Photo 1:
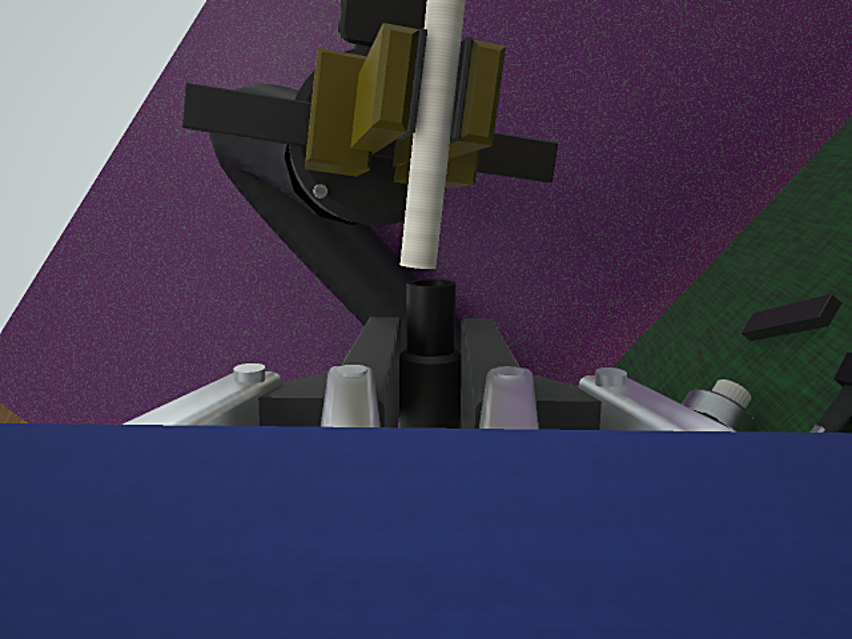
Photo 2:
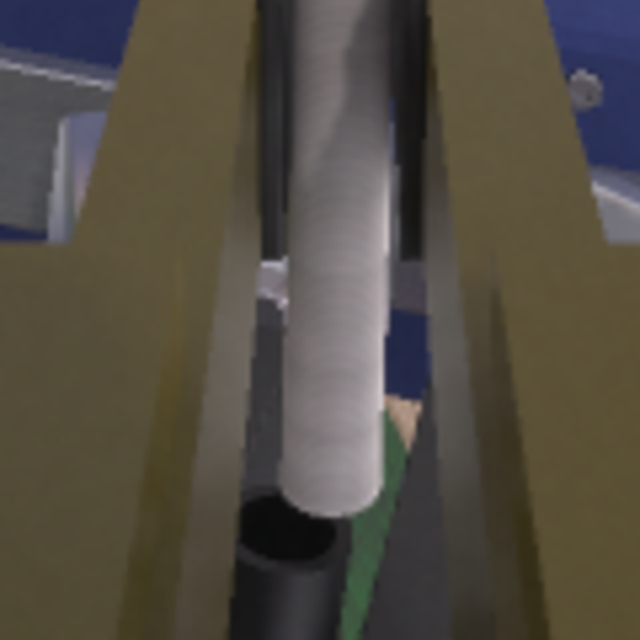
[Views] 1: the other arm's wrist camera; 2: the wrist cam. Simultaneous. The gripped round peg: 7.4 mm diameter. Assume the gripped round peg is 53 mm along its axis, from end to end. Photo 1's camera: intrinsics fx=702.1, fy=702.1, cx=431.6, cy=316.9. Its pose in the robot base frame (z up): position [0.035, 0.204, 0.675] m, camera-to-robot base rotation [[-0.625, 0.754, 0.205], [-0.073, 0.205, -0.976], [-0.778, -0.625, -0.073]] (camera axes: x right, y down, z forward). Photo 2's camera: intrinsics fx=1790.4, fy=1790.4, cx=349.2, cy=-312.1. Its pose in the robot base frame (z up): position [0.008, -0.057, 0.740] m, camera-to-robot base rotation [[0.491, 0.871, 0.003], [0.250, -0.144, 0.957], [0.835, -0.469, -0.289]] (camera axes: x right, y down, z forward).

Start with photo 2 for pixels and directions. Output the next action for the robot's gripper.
Tilt the gripped round peg's tail end 5.8 deg right, pivoting on its tip. Shift the gripped round peg 2.9 mm left and 0.8 mm closer to the camera. Then guide it straight in.
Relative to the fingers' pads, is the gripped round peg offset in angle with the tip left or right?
left
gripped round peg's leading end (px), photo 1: (418,266)
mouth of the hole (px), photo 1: (431,283)
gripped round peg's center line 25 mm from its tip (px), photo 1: (431,142)
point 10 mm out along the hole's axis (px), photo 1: (432,234)
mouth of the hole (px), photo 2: (284,527)
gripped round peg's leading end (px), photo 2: (330,484)
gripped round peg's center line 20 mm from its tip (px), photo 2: (337,236)
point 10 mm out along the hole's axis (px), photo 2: (301,405)
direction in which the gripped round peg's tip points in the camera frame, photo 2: [-0.03, 0.98, 0.20]
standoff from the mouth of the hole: 3.6 mm
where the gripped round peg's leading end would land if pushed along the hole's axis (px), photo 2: (324,526)
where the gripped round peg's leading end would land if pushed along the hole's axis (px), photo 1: (417,283)
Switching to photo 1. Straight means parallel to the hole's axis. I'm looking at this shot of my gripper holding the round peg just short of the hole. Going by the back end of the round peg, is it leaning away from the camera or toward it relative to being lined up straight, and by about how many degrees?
Away from the camera, 2.2°
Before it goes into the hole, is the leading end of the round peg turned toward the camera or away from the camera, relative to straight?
toward
